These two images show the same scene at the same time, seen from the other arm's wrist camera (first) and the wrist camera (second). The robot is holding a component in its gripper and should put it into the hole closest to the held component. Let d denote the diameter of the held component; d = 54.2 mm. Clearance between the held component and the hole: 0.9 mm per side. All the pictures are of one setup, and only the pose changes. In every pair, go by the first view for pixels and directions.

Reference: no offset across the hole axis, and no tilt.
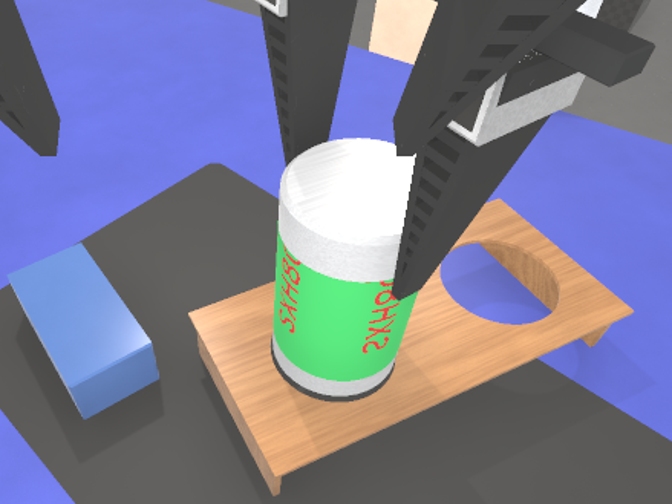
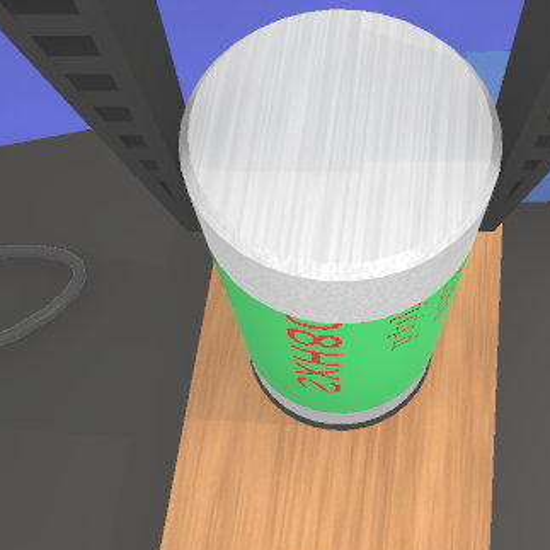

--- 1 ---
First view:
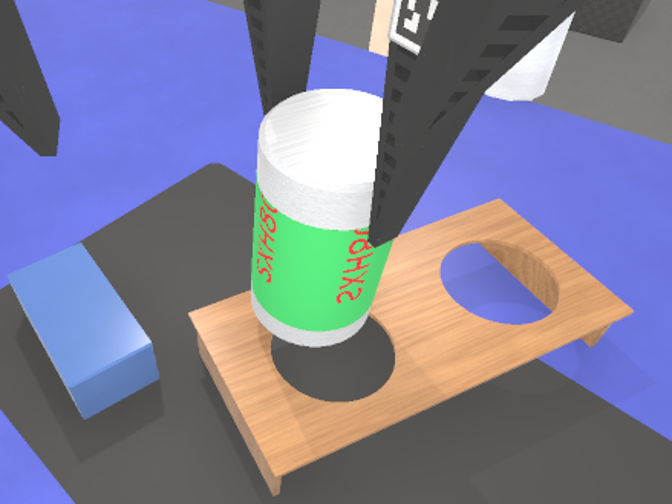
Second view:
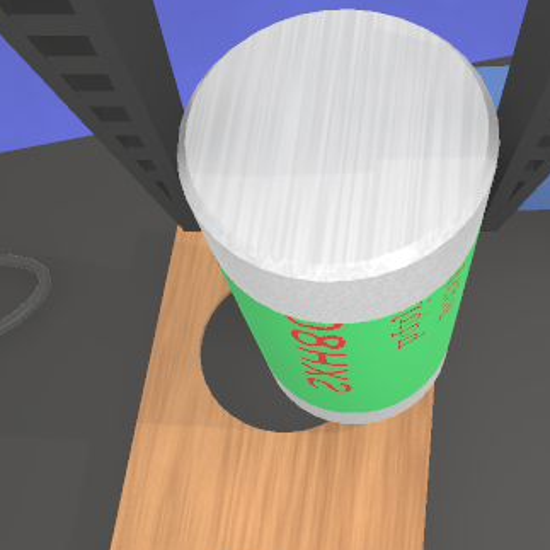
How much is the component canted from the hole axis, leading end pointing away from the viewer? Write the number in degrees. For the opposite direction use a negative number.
3
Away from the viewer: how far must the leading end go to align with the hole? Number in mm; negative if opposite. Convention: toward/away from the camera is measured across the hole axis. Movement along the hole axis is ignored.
-17.0

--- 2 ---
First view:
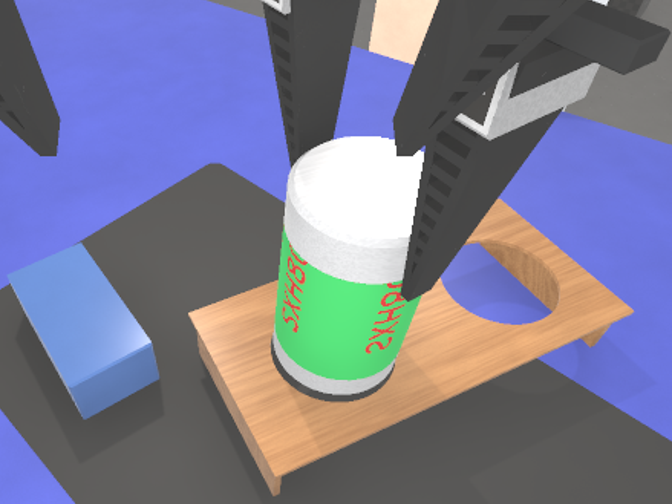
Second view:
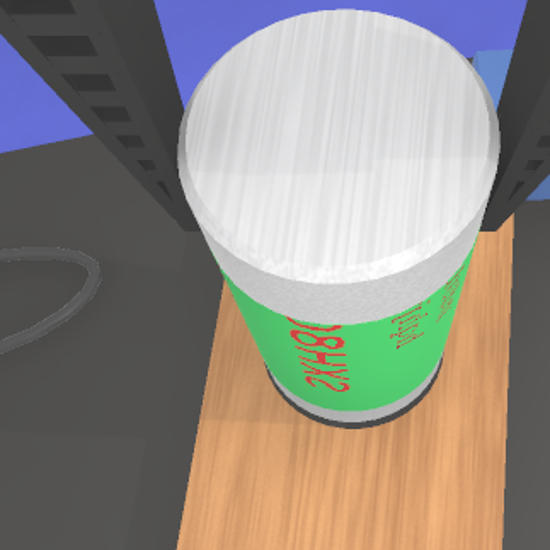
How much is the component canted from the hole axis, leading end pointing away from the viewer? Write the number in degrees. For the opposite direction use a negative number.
1
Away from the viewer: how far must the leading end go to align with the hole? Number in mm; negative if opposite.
-0.1

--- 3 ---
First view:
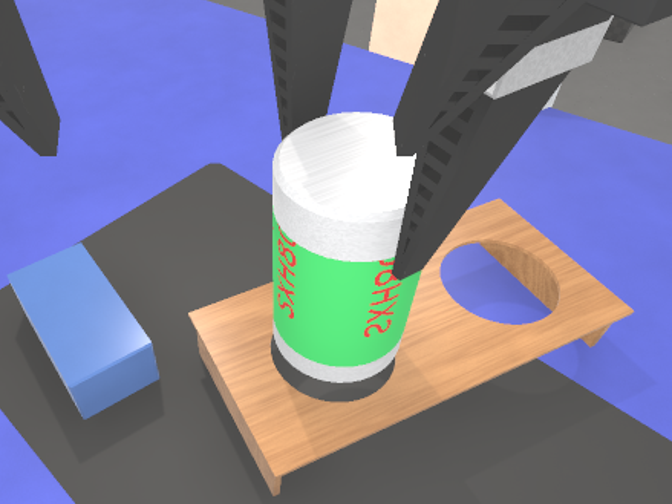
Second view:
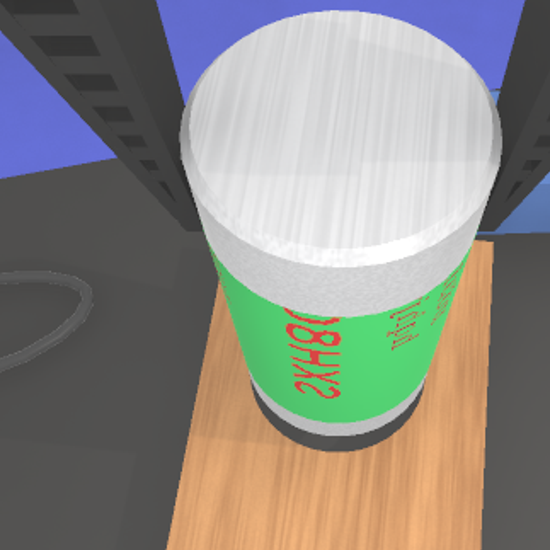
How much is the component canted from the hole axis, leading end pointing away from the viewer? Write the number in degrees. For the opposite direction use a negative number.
1
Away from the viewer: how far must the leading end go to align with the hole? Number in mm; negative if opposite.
-0.2
